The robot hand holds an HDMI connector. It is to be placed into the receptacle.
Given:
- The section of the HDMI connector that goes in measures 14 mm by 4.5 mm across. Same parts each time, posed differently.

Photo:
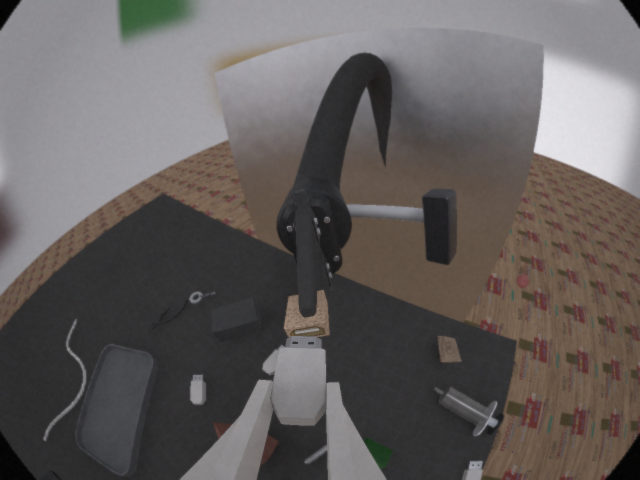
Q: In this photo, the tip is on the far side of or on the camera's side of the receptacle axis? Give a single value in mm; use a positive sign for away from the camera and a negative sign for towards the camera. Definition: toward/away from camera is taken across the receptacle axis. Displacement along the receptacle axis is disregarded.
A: -5.2

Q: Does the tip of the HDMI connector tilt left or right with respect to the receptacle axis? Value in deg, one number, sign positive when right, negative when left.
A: 1
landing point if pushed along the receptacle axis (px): [304, 324]
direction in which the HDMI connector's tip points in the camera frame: [0.00, -0.30, 0.95]

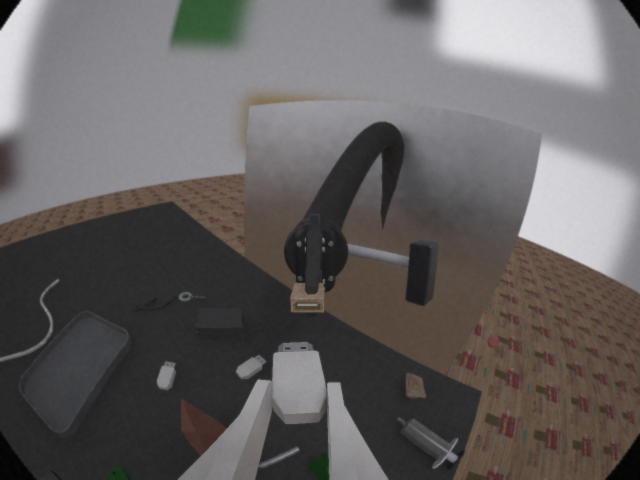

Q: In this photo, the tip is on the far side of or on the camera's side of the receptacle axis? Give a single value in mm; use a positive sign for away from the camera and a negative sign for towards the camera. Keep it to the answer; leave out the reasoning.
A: 0.6

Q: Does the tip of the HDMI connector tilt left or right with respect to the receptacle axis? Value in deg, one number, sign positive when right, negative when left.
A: -8
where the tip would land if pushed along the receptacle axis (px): [302, 305]
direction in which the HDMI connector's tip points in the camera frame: [-0.14, -0.16, 0.98]
